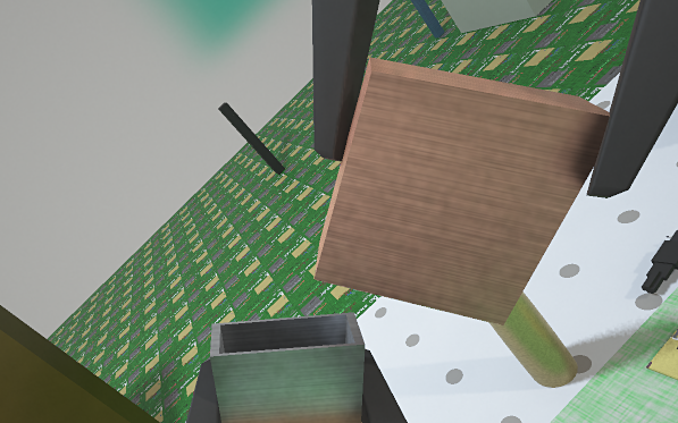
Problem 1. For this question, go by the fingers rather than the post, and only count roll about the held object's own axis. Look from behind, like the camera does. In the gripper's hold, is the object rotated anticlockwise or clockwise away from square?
It's rotated anticlockwise by 23 degrees.
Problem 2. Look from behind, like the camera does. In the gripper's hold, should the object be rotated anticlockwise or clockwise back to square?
It should be rotated clockwise by 23 degrees.
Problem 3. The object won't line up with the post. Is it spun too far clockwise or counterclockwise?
It's spun 13° too far clockwise.
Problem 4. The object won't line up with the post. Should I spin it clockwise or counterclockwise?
Spin it 13° counterclockwise.
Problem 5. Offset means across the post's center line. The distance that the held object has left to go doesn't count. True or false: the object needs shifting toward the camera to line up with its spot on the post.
True
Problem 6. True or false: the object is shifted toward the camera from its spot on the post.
False
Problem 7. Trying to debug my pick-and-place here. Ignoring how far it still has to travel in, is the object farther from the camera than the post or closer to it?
Farther
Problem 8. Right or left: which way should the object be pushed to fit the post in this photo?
It should be pushed to the left.
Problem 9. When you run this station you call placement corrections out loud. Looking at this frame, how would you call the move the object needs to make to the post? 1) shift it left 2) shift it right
1
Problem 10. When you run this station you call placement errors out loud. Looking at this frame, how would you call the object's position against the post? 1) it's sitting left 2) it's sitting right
2
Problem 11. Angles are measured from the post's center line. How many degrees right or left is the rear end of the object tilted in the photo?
14° right.
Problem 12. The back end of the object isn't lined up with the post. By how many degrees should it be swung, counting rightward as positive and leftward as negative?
-14°
